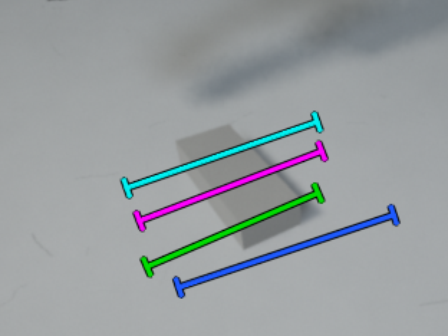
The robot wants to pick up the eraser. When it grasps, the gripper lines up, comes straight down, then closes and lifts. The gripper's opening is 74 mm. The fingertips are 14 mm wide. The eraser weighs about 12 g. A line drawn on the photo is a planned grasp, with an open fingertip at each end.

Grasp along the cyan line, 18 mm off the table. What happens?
The fingers miss it, and close on air.
